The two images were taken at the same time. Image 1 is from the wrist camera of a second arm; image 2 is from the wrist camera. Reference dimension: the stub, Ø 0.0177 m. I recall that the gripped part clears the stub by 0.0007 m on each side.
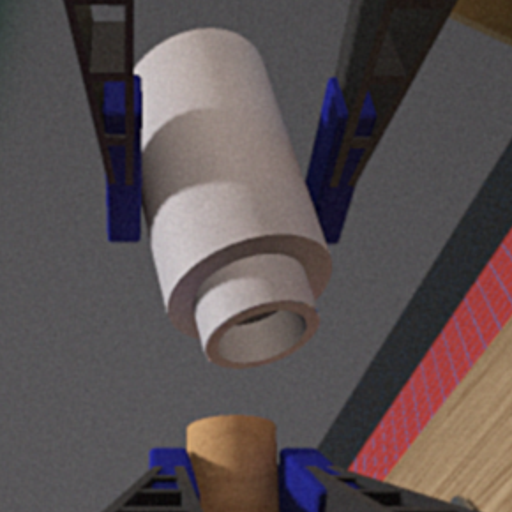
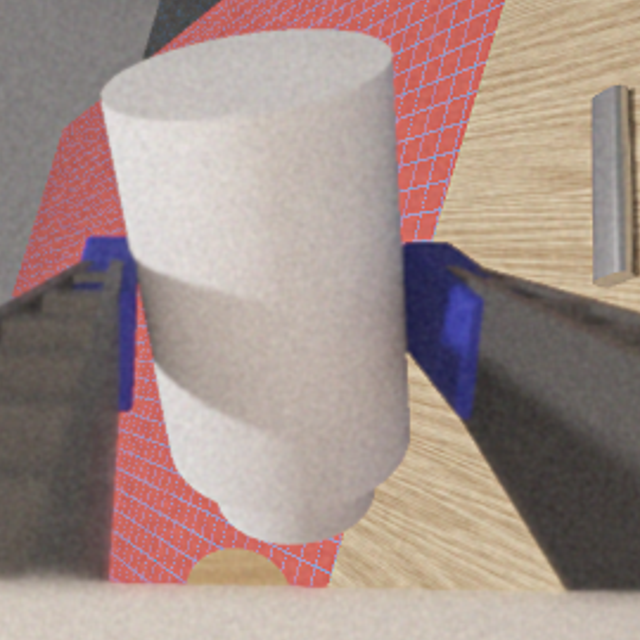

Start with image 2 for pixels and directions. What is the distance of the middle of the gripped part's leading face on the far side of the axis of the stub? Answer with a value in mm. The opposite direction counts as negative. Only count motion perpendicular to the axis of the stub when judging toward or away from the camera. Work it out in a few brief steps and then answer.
Image 2: leading end at (294, 489), stub at (238, 591)
Image 1: leading end at (262, 338), stub at (231, 428)
Let g be the gap along the axis, d the offset away from image 2's camera, and s the offset to the right in image 2
s ≈ 6.7 mm
In image 2 it looks 16.8 mm out along the axis: 0.58 g + 0.81 d - 0.03 s = 16.8
In image 1 it looks 18.8 mm out along the axis: 0.96 g - 0.28 d + 0.02 s = 18.8
Solving: g = 21.1 mm, d = 5.8 mm
Answer: 5.8
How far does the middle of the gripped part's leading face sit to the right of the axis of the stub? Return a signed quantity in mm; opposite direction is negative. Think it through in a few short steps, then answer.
Leading end at (294, 489), stub at (238, 591)
Gap along the axis ≈ 21.2 mm
Pushed straight on, it lands at (281, 571)
Its miss has a component of 39.5 px to the right
Scale that way ≈ 5.94 px/mm
Offset = 39.5 / 5.94 = 6.6 mm
Answer: 6.6
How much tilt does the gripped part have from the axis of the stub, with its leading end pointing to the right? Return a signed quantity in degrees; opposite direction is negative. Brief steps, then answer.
Leading end at (294, 489)
50 mm back along its center line: (259, 203)
If it were straight, that would be at (338, 226)
The difference has a component of 82.5 px to the left
At about 7.74 px/mm, that's 82.5 / 7.74 = 10.7 mm
Its rear end leans asin(10.7 / 50) = 12° that way, so its leading end points to the right
Answer: 12
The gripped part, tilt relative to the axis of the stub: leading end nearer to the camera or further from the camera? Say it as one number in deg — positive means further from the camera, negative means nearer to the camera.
-6
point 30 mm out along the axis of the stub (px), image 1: (227, 289)
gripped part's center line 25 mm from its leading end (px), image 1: (234, 243)
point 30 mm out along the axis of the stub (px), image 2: (253, 471)
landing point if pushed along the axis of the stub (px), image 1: (265, 434)
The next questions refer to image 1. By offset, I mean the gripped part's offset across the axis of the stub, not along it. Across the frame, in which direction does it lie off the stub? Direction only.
right
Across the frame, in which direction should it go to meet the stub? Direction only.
left
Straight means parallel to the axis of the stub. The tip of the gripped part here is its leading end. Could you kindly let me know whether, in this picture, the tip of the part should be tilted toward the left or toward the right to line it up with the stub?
The tip should be tilted toward the left.
